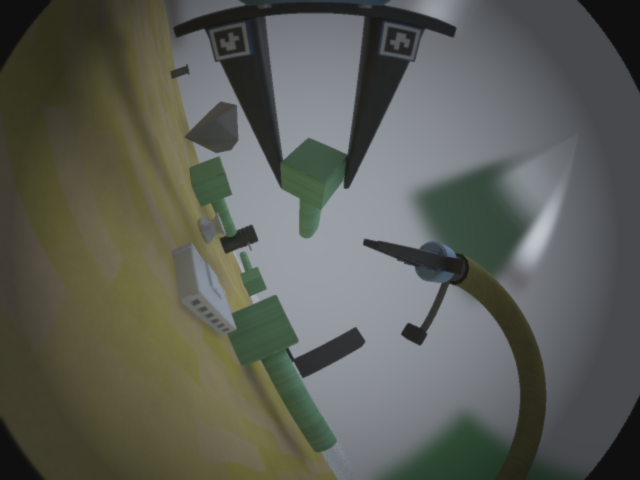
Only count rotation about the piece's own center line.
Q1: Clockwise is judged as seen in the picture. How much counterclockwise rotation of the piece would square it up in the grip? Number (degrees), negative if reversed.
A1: 31

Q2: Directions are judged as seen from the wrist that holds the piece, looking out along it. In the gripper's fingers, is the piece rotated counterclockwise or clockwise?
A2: clockwise

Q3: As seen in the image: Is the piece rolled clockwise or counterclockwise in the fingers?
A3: clockwise

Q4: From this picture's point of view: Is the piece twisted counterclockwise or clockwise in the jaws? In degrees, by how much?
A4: clockwise, 31°

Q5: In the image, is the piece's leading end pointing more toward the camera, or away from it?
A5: away
